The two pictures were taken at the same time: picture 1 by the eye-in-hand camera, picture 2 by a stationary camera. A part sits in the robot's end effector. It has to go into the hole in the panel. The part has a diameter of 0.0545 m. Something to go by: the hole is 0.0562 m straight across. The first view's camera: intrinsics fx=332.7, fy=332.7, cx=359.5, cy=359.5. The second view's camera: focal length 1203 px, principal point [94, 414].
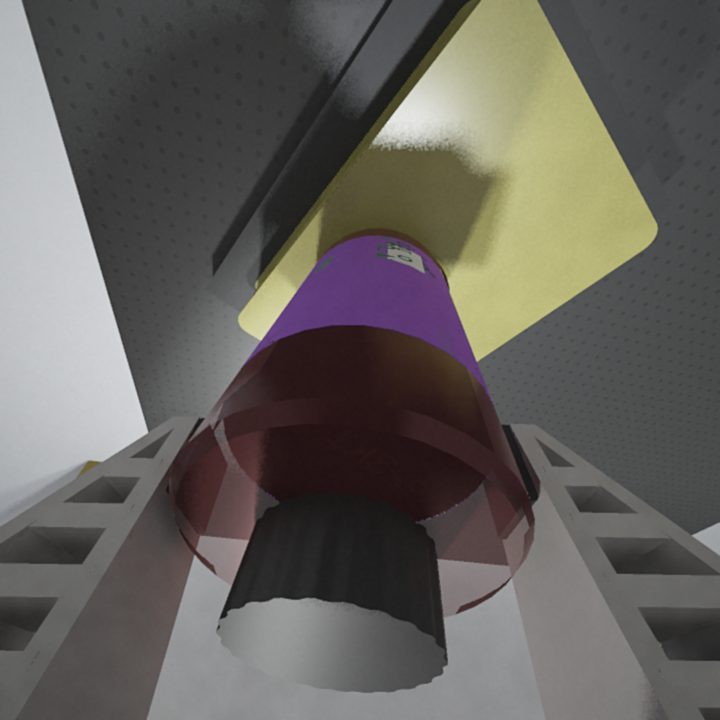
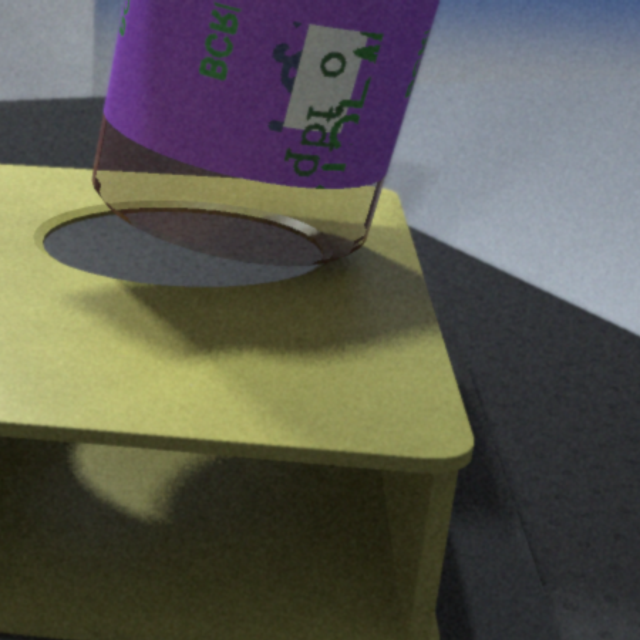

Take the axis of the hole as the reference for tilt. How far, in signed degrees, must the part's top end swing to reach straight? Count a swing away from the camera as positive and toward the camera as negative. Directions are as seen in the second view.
+4°

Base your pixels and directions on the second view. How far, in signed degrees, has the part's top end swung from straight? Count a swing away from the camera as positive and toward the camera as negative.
-4°

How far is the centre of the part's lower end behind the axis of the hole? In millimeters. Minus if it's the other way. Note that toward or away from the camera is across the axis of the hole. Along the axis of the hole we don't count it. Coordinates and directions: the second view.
-3.3

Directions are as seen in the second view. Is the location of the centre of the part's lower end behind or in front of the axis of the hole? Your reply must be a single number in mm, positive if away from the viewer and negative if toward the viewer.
-3.3
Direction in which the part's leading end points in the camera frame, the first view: [0.09, -0.53, 0.85]
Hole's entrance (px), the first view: [386, 305]
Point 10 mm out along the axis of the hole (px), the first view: [387, 318]
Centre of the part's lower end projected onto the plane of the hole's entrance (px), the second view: [224, 245]
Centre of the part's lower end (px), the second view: [226, 212]
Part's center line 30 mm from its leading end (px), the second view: [264, 58]
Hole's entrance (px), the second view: [182, 238]
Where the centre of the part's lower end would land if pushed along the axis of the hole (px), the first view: [376, 289]
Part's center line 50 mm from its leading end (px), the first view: [368, 362]
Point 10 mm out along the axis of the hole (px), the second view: [185, 189]
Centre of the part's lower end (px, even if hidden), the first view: [376, 297]
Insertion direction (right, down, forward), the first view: [0.01, -0.65, 0.76]

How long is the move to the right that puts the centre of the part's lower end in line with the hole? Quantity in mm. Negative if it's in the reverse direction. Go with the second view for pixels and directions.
-8.4

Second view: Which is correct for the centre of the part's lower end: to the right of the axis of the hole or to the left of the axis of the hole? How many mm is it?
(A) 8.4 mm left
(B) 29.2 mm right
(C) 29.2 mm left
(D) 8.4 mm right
D

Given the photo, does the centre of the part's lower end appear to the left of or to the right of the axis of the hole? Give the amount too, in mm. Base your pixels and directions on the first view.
Left, 3.6 mm
